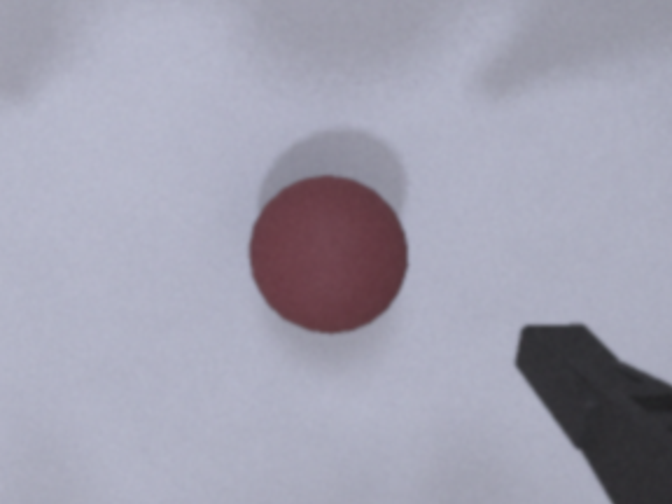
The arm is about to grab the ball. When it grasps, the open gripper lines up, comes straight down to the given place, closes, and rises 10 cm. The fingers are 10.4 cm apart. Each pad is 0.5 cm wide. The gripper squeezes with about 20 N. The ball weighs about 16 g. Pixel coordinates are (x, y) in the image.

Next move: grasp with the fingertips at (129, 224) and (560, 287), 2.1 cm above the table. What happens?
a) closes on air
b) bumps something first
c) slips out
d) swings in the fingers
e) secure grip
e
